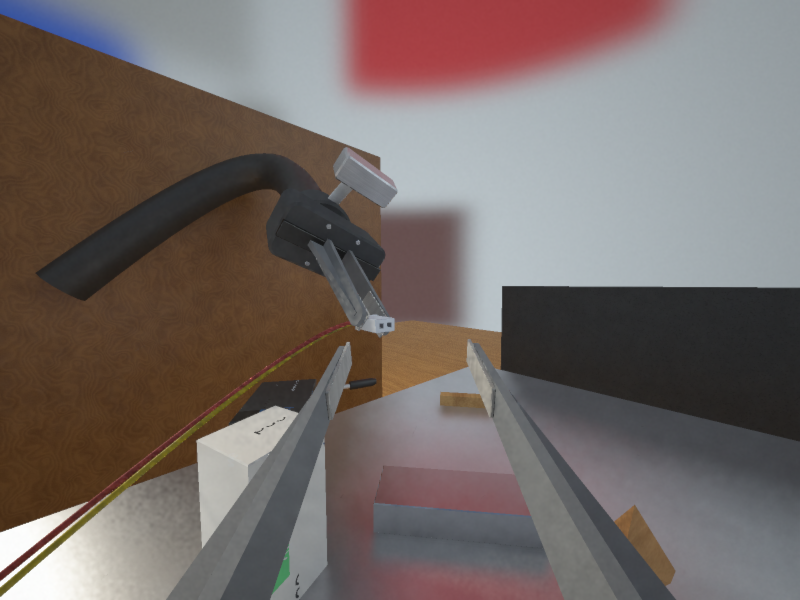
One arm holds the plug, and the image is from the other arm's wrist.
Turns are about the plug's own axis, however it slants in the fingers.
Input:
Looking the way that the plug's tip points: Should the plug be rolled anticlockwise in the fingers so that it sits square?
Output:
yes
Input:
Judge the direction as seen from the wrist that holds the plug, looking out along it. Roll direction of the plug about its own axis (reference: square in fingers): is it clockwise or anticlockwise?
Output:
clockwise
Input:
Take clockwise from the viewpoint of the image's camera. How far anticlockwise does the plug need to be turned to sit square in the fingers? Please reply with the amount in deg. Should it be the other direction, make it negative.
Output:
-22
